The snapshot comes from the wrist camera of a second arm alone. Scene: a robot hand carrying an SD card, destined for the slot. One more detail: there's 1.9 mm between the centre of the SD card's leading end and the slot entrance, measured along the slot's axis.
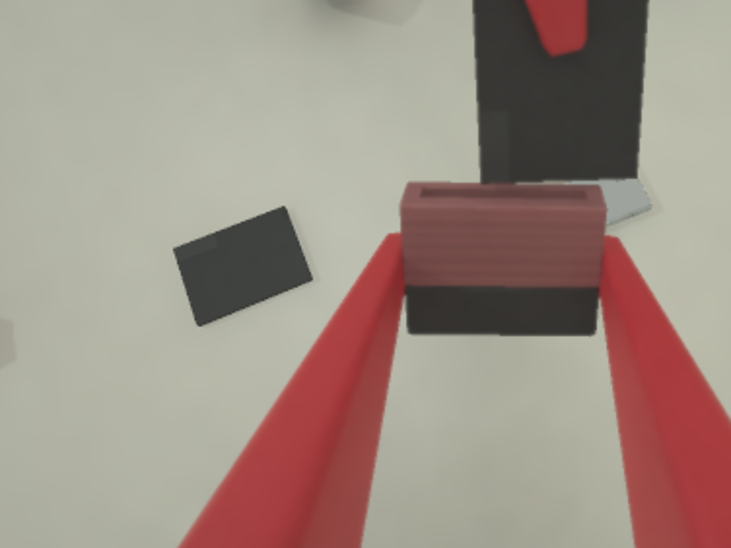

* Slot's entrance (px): (504,193)
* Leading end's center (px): (558,179)
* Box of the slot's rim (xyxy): [419, 187, 587, 199]
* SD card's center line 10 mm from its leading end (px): (559,116)
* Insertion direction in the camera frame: [-0.03, 0.89, 0.45]
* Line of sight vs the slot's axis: 65.1 degrees
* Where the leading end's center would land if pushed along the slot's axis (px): (558,190)
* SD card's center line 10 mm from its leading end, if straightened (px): (562,117)
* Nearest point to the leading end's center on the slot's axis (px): (504,182)

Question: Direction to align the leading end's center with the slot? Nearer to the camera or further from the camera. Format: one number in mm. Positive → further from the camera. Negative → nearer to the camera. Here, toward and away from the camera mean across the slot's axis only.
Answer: -1.9

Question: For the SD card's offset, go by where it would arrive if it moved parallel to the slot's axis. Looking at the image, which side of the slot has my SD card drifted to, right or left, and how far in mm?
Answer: Right, 8.3 mm

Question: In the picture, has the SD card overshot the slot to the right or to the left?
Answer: It has overshot to the right.

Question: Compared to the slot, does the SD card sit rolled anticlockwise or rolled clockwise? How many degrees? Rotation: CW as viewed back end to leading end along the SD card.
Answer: 2.4 degrees anticlockwise

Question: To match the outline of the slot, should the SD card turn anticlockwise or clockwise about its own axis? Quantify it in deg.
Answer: 2.4 degrees clockwise
